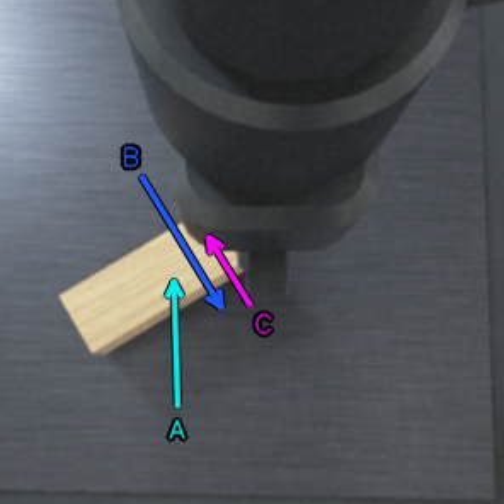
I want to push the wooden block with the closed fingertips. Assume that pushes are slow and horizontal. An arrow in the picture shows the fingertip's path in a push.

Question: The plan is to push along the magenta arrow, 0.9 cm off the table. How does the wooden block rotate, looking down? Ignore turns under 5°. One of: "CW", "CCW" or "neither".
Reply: CCW
